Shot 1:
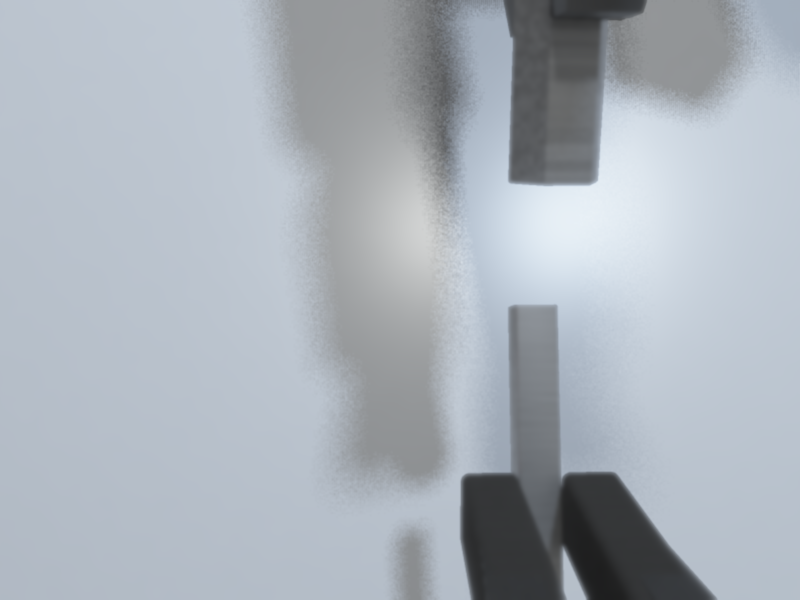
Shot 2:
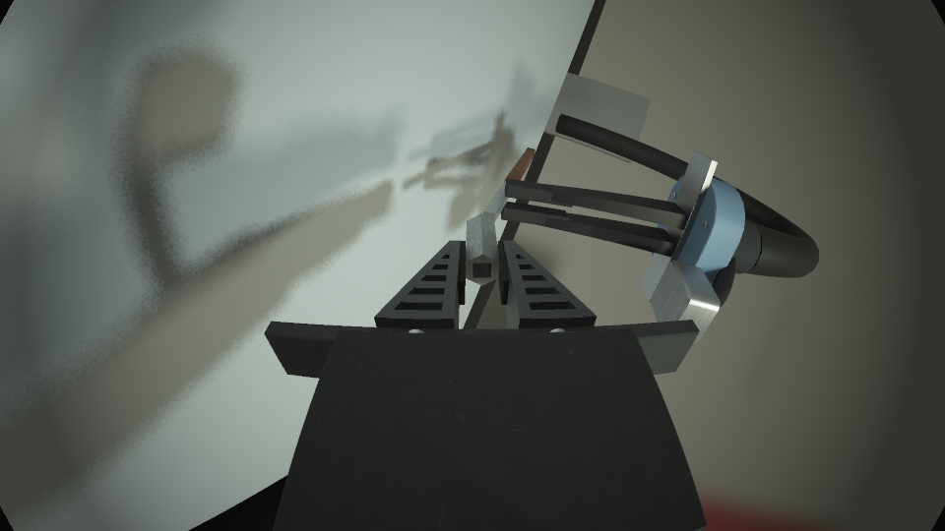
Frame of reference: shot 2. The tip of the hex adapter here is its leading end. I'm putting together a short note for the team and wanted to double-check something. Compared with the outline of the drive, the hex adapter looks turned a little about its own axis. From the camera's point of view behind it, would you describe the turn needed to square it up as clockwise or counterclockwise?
Clockwise
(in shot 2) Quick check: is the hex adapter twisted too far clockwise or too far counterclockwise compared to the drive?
counterclockwise
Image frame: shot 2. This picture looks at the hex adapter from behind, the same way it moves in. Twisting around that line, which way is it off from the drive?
Counterclockwise.
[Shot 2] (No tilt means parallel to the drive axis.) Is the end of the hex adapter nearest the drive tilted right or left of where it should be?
left
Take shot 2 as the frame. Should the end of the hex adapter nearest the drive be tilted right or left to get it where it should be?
right
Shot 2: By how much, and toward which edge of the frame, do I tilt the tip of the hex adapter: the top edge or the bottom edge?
2° toward the bottom edge
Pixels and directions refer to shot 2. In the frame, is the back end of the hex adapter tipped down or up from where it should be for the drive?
down
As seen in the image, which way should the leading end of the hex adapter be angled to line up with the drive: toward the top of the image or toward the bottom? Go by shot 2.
bottom
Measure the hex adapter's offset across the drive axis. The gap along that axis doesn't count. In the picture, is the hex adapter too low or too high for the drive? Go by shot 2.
It's too high in the picture.
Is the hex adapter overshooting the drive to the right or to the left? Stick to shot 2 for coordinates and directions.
right
